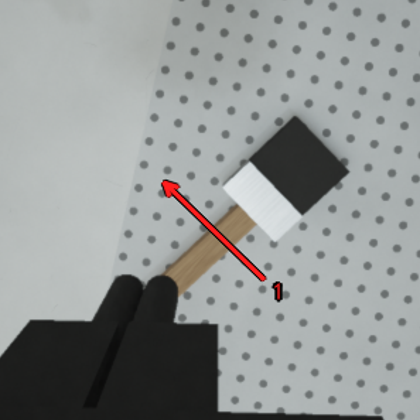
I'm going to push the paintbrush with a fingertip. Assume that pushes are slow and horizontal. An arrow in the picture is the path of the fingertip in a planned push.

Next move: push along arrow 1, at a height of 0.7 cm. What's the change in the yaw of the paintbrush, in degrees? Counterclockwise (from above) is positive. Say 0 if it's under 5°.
-45
